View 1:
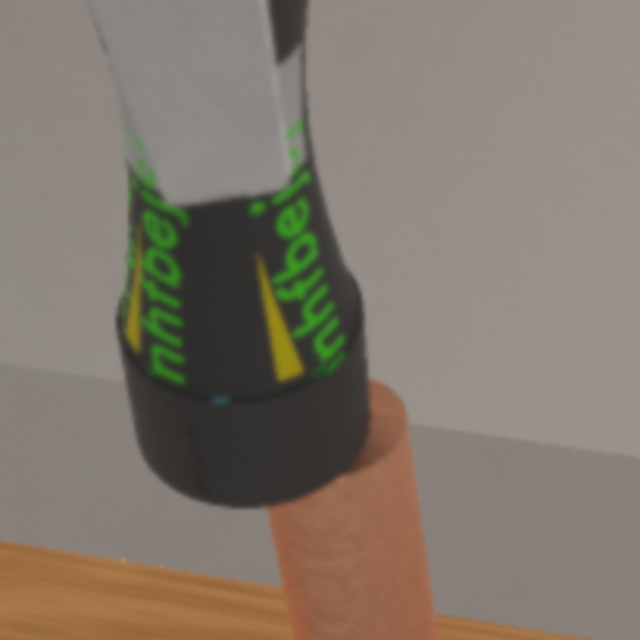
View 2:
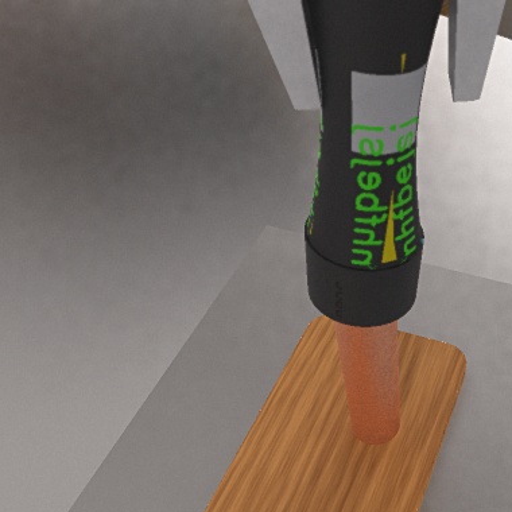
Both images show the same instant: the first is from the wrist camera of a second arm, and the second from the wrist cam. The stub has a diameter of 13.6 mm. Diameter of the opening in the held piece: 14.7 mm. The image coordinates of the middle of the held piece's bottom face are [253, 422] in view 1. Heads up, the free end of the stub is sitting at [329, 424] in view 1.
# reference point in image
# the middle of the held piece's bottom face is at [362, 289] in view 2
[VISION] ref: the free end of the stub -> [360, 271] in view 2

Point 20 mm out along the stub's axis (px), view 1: [296, 238]
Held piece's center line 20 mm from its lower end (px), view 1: [232, 248]
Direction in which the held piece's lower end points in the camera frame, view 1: [0.00, 0.61, 0.79]
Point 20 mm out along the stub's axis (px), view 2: [352, 182]
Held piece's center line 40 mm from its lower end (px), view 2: [372, 61]
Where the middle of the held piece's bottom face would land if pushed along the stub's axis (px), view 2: [363, 295]
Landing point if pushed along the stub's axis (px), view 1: [256, 435]
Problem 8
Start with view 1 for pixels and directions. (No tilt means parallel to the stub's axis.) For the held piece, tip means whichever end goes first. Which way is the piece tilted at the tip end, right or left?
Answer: Left
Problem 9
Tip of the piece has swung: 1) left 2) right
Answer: 1
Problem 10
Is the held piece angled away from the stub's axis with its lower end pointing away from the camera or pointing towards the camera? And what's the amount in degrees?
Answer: Away, 6°
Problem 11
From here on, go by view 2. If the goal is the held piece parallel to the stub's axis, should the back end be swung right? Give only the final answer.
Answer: No
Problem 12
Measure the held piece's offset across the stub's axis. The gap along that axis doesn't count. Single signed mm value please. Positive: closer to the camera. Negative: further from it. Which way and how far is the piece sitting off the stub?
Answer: 6
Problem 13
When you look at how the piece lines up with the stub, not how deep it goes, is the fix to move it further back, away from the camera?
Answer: Yes
